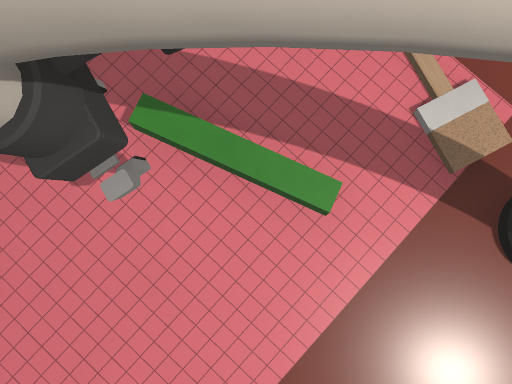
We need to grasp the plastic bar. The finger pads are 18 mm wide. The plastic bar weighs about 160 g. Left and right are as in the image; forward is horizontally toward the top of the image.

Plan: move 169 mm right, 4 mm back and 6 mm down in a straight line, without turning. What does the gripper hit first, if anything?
Nothing
